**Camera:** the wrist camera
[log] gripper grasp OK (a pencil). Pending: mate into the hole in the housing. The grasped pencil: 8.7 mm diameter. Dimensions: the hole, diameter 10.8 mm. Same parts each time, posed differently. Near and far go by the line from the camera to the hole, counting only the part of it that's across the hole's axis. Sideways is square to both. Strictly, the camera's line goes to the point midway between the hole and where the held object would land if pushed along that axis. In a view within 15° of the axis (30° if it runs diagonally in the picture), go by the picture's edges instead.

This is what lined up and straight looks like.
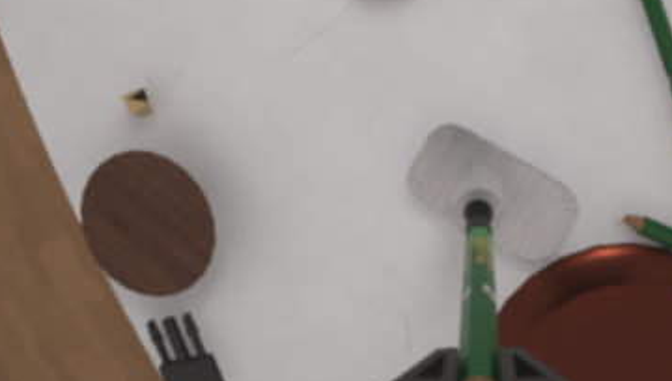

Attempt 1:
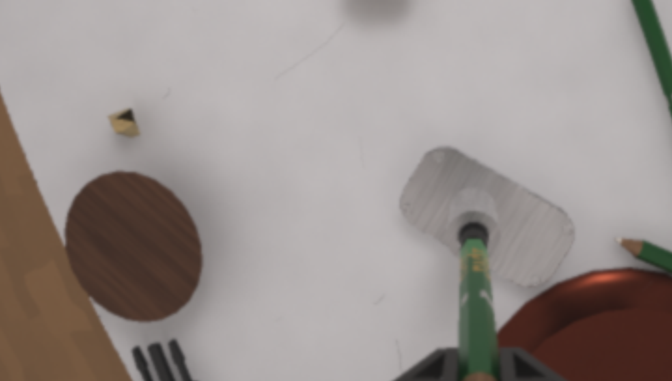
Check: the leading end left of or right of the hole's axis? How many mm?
Left, 0.1 mm

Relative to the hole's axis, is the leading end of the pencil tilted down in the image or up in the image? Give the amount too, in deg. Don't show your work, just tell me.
0.0°

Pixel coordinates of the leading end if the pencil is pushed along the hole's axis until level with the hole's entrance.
(473, 235)

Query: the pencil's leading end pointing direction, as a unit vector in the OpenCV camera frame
[0.07, -0.06, 1.00]

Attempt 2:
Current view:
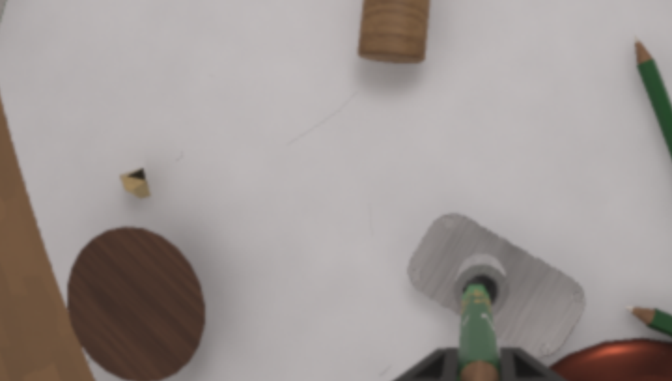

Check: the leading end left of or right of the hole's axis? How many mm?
Left, 2.1 mm

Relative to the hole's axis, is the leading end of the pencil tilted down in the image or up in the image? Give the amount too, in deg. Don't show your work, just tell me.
Up, 1.1°

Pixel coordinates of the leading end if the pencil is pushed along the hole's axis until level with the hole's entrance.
(475, 290)

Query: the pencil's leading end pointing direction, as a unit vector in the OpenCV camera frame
[0.08, 0.12, 0.99]

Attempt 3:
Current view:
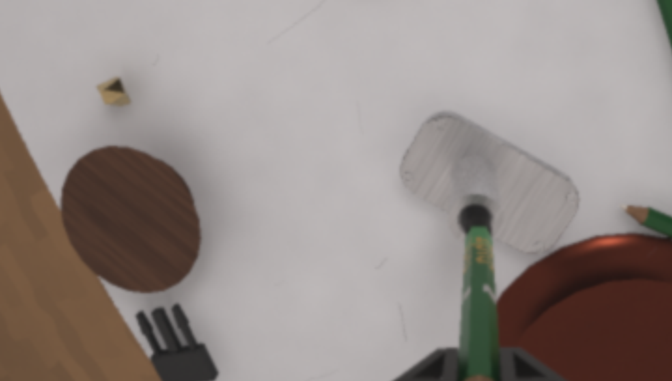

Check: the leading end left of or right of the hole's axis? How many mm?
Right, 1.0 mm

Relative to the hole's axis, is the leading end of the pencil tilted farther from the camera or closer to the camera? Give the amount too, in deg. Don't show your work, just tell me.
Farther, 6.4°

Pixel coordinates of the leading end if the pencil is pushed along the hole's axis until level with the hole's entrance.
(478, 224)

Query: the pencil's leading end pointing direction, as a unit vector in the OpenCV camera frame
[0.09, -0.10, 0.99]

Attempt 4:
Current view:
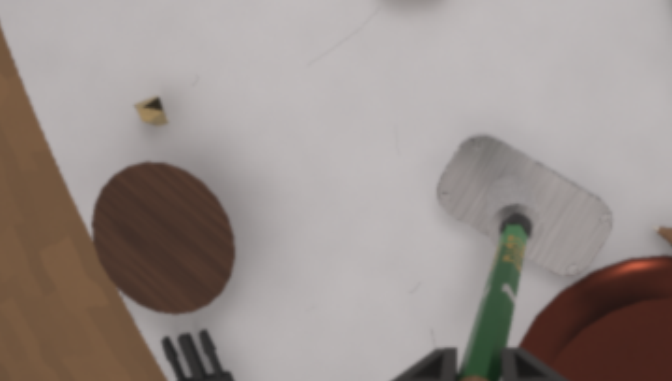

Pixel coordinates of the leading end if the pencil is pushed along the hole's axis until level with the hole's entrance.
(515, 221)

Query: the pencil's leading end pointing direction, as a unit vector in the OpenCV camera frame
[0.21, -0.11, 0.97]

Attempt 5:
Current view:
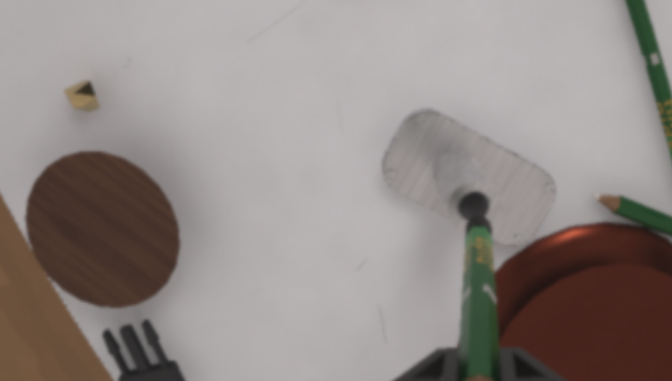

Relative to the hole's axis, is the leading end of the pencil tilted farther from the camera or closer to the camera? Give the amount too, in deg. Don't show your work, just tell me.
Farther, 7.7°

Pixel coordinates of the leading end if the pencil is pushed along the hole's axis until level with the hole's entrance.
(474, 219)

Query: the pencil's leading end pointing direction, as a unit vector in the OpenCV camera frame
[0.09, -0.10, 0.99]

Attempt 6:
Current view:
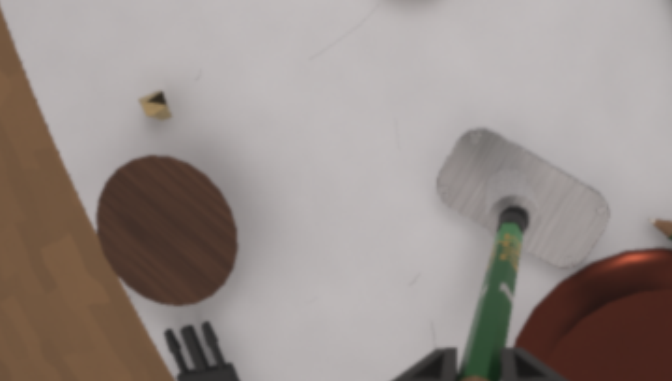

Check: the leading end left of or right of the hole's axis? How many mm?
Left, 0.9 mm

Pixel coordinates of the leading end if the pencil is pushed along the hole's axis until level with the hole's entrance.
(510, 215)

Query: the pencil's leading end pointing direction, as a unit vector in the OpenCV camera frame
[0.19, -0.12, 0.97]

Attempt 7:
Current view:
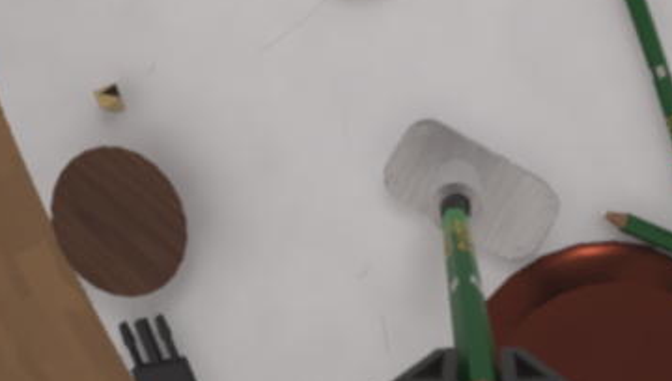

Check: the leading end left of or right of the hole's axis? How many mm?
Left, 1.1 mm

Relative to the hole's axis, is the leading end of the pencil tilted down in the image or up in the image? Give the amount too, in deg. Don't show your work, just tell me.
Up, 5.2°

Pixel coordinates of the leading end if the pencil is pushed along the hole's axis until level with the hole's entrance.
(452, 200)

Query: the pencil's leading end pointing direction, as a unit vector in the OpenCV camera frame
[0.00, -0.18, 0.98]
